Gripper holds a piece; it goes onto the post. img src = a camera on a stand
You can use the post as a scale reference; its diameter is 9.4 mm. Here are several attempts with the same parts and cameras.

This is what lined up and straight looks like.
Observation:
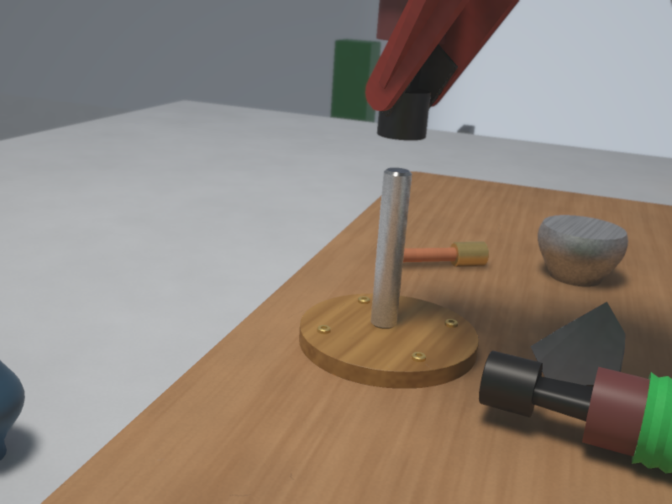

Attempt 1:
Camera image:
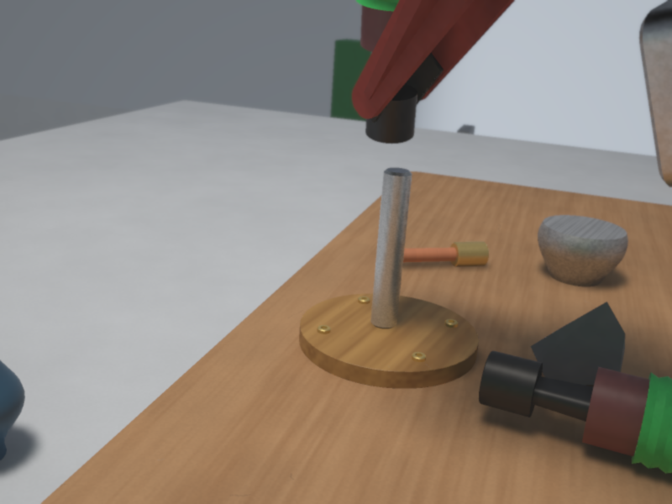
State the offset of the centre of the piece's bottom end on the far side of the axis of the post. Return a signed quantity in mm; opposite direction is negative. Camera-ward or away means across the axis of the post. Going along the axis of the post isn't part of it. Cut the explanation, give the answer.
+3.4

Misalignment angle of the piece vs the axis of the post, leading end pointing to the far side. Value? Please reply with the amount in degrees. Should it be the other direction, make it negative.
+14

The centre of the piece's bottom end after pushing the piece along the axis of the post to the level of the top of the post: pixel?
[386, 166]

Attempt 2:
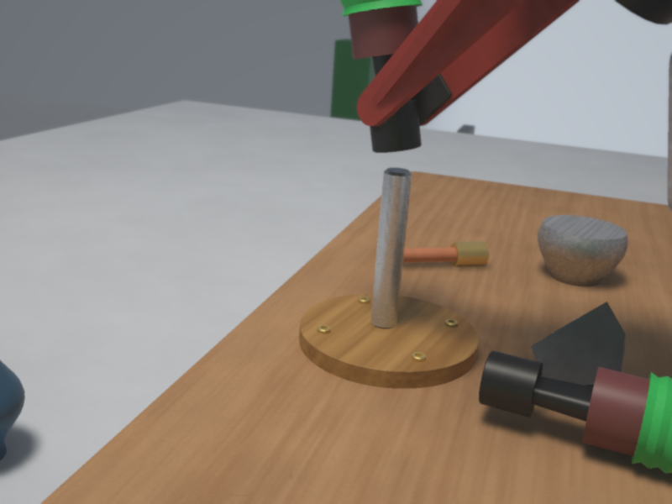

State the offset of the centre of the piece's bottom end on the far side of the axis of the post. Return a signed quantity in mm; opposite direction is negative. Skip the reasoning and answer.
-1.0

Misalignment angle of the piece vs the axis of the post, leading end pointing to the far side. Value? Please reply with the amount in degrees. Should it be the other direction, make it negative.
-4

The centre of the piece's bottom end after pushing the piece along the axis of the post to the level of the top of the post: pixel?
[394, 170]

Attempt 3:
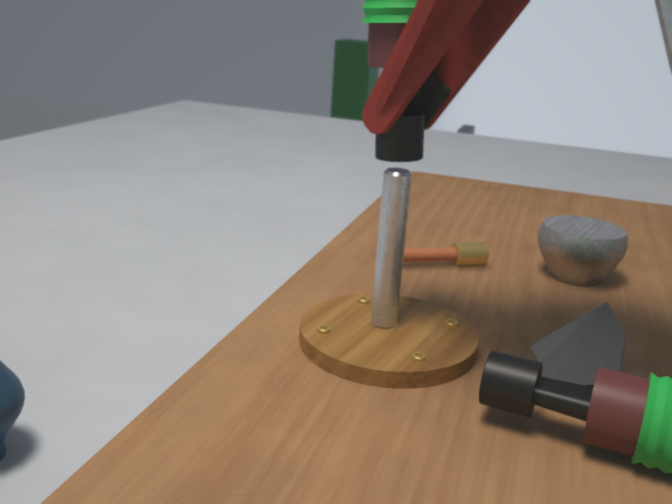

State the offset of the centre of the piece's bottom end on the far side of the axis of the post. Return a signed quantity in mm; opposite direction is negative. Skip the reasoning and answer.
+4.1

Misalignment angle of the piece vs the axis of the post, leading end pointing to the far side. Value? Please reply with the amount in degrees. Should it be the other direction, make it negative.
-1

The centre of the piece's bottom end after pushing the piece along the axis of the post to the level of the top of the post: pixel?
[398, 167]

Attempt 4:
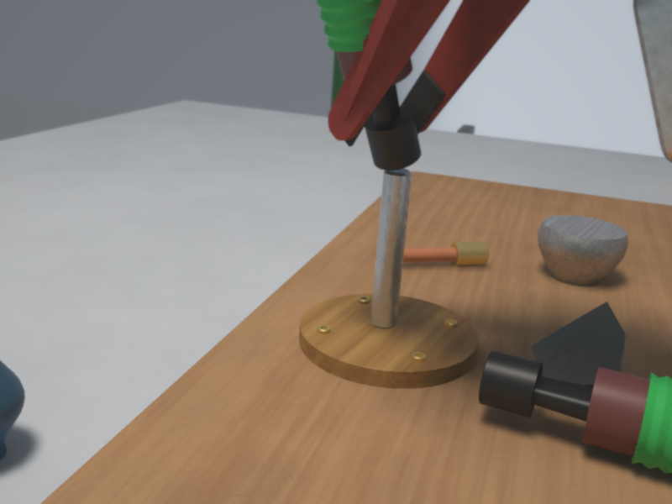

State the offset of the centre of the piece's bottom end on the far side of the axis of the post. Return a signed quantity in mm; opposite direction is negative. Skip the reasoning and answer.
+1.6

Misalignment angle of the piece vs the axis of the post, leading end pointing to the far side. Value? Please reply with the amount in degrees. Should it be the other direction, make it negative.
+19

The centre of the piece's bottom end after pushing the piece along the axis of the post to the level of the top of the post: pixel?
[396, 168]

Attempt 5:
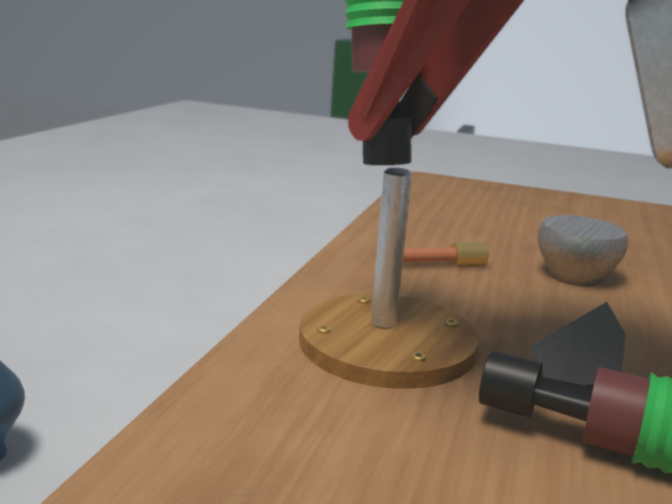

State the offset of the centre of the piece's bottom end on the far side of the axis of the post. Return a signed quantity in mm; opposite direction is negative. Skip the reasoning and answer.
+0.6

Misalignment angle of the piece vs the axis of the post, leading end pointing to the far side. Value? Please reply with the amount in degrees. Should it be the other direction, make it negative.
-7

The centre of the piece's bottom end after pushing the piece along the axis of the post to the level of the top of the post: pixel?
[386, 168]
